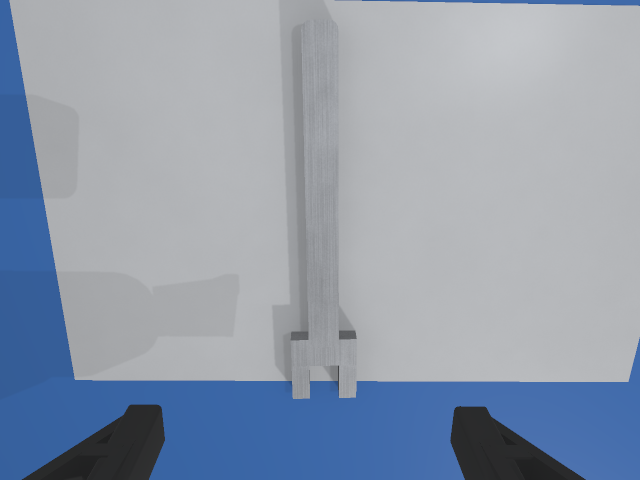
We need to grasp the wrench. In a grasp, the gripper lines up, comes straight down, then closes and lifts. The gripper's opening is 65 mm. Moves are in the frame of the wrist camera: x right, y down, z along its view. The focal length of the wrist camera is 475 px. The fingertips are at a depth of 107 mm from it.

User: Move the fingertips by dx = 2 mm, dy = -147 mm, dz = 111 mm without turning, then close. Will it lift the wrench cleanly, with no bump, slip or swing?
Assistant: No.

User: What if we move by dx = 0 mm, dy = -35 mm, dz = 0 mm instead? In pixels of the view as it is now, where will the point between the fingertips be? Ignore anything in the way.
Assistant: (308, 266)

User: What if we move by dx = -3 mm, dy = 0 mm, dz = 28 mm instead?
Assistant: (300, 383)

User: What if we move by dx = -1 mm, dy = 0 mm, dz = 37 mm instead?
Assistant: (307, 376)
